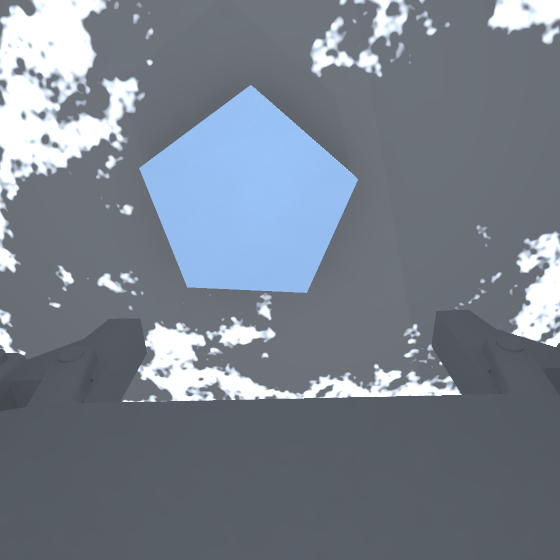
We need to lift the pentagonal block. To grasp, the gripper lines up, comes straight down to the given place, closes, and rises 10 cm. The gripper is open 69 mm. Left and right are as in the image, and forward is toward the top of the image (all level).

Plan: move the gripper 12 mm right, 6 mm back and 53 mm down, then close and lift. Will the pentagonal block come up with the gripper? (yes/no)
no
